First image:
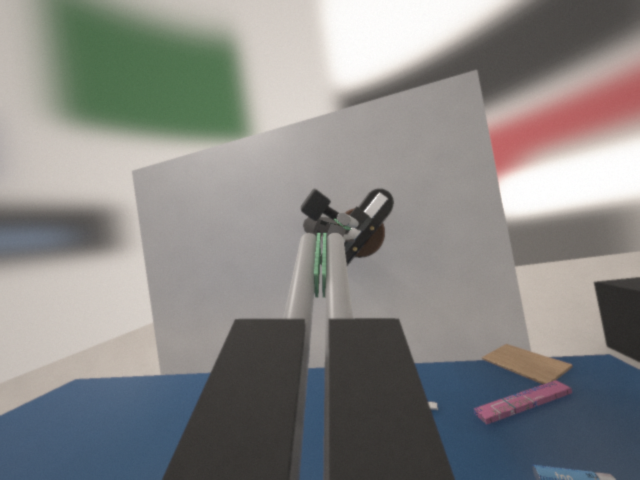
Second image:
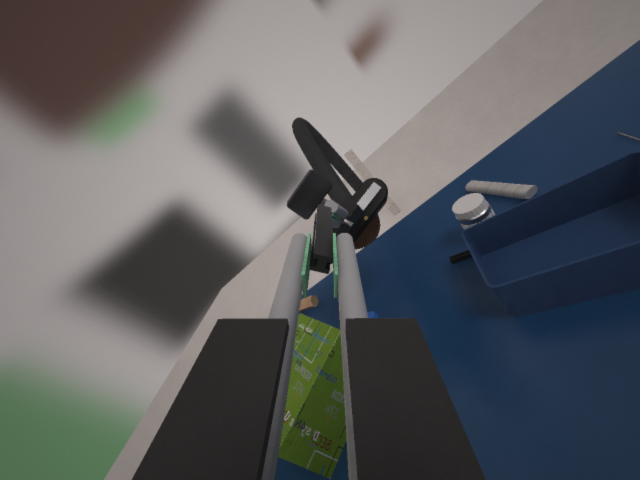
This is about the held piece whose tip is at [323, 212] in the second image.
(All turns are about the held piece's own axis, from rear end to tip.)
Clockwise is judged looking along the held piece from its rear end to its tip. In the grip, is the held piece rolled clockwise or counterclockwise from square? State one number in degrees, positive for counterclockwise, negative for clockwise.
-17
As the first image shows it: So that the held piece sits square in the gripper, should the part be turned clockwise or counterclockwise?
clockwise
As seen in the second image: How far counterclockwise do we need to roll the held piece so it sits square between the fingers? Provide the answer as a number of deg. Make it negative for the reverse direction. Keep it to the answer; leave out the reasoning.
+17
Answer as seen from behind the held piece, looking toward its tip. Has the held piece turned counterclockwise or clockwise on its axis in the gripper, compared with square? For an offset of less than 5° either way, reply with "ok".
clockwise
